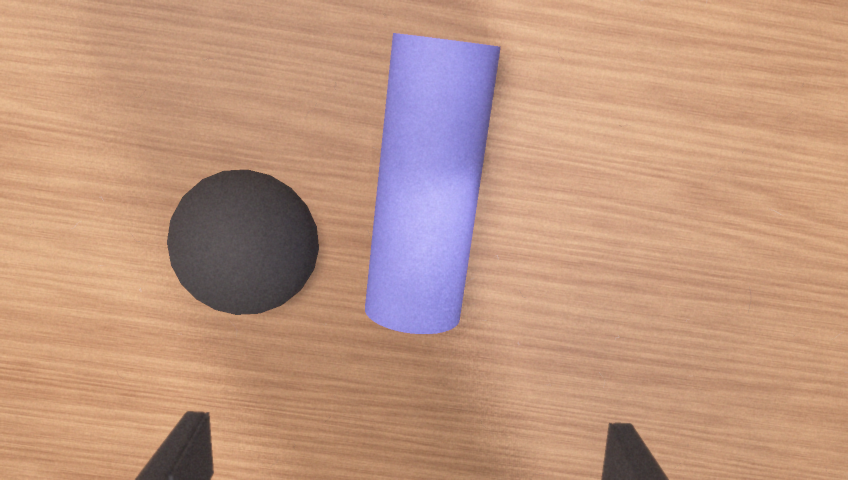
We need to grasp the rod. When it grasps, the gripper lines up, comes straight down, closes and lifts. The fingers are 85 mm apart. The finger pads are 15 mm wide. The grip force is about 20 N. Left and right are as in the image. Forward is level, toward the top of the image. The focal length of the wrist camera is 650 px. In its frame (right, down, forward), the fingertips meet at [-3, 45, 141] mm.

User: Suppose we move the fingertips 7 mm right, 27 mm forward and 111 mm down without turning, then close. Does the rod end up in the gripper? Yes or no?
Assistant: No

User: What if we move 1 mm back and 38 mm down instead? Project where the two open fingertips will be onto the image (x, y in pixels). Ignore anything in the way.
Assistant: [254, 363] and [567, 371]
